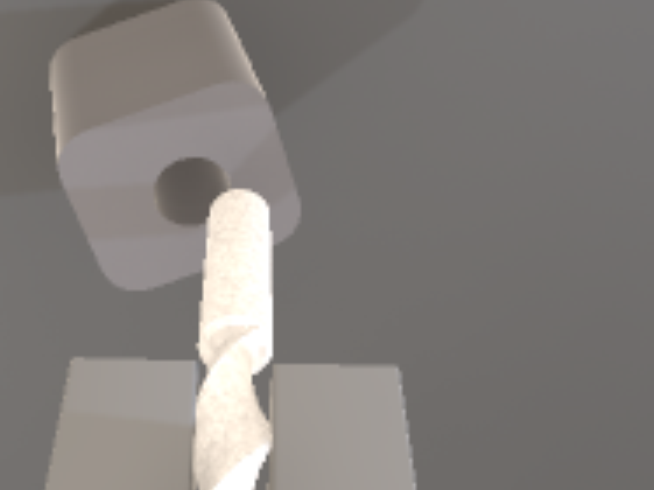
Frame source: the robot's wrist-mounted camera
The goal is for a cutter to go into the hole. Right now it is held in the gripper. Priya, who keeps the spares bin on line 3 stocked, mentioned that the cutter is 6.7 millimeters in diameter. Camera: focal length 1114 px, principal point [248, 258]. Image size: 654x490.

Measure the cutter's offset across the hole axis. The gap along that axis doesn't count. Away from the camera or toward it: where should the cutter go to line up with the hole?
Toward it

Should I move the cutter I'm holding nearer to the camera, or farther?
I should move it nearer.

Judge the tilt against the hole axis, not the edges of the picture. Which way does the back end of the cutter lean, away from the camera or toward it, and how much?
Toward the camera, 7 degrees.

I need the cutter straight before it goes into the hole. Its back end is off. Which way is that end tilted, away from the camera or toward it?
Toward the camera.

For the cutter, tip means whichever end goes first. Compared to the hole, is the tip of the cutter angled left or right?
Right.

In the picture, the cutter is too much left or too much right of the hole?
Too much right

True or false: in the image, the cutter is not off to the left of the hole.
True
